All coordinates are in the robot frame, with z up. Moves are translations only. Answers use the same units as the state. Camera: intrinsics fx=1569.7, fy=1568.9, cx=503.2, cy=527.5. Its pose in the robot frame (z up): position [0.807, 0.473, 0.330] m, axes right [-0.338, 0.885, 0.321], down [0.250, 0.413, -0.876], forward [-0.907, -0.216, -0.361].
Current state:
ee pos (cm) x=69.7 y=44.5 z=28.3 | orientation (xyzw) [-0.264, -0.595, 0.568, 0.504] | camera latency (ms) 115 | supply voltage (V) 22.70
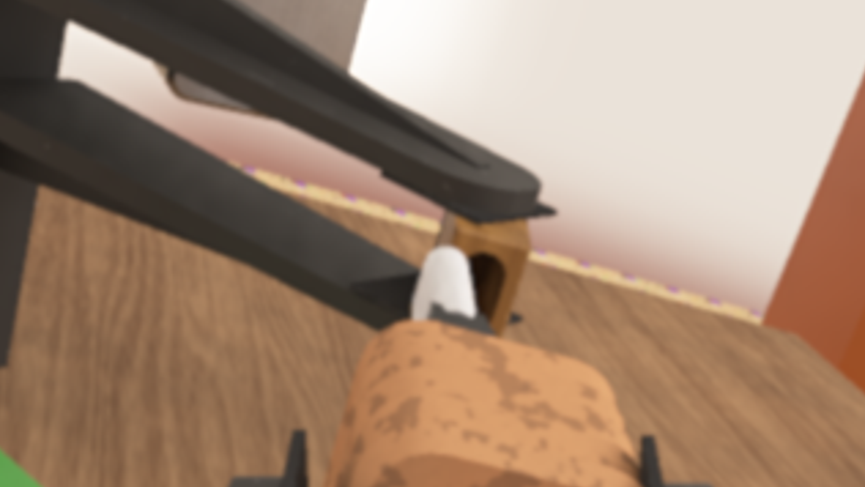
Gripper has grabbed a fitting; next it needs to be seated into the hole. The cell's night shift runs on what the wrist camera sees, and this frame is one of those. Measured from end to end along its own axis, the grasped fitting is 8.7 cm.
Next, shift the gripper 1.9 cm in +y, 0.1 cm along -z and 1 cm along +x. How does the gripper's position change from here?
x=1.0 y=1.9 z=-0.1
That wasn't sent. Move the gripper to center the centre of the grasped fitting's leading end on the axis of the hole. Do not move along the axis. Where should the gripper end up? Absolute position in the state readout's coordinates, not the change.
x=69.3 y=45.2 z=27.5
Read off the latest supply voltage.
22.70 V
